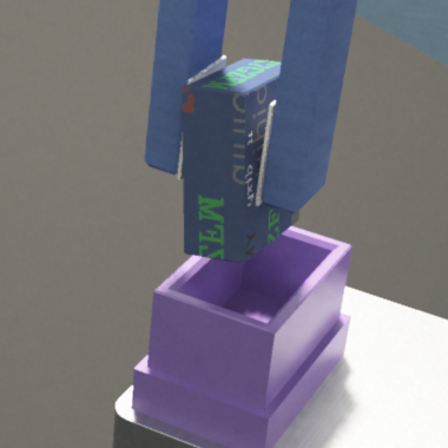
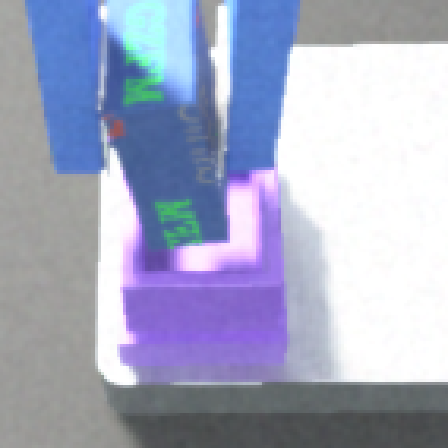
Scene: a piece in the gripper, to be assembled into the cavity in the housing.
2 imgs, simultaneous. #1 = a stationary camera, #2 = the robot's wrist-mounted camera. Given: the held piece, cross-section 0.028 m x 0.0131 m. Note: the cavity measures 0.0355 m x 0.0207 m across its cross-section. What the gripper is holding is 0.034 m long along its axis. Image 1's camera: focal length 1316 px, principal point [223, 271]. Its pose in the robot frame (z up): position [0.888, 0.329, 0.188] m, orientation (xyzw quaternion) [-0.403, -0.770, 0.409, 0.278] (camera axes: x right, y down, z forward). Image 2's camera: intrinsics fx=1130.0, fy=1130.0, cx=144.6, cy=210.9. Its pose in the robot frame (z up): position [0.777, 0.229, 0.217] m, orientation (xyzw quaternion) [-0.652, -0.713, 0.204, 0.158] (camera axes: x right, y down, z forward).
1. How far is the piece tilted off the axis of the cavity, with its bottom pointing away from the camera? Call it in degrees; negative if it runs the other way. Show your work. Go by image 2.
Bottom at [189, 178]
30 mm back along its center line: [154, 54]
If it were straight, that would be at [187, 69]
The difference has a component of 18.0 px further from the camera
At about 5.55 px/mm, that's 18.0 / 5.55 = 3.2 mm
Its tail end leans asin(3.2 / 30) = 6° that way, so its bottom points nearer to the camera
Final answer: -6
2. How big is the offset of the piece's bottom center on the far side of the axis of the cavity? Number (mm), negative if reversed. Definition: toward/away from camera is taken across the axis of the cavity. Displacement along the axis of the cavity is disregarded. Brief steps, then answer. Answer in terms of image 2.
Image 2: bottom at [189, 178], cavity at [199, 178]
Image 1: bottom at [243, 237], cavity at [257, 266]
Let g be the gap along the axis, d the offset away from image 2's camera, and s the offset to the right in image 2
s ≈ -1.7 mm
In image 2 it looks -0.1 mm out along the axis: 0.52 g + 0.85 d + 0.01 s = -0.1
In image 1 it looks 5.5 mm out along the axis: 0.86 g + 0.47 d - 0.19 s = 5.5
Solving: g = 9.1 mm, d = -5.7 mm
Final answer: -5.7
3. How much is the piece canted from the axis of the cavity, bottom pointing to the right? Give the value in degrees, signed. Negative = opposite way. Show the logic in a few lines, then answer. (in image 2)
Bottom at [189, 178]
30 mm back along its center line: [154, 54]
If it were straight, that would be at [187, 69]
The difference has a component of 33.7 px to the left
At about 6.92 px/mm, that's 33.7 / 6.92 = 4.9 mm
Its tail end leans asin(4.9 / 30) = 9° that way, so its bottom points to the right
Final answer: 9
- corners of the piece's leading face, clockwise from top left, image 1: [184, 254], [242, 213], [298, 222], [244, 264]
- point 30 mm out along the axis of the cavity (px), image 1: [274, 138]
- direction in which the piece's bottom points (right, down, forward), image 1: [0.00, 0.93, 0.36]
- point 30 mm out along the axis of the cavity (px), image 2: [199, 75]
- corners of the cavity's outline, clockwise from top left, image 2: [140, 96], [253, 94], [262, 267], [139, 269]
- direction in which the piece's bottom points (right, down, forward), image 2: [0.20, 0.58, 0.79]
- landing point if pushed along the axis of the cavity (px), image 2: [189, 205]
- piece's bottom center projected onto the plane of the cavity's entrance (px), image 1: [238, 275]
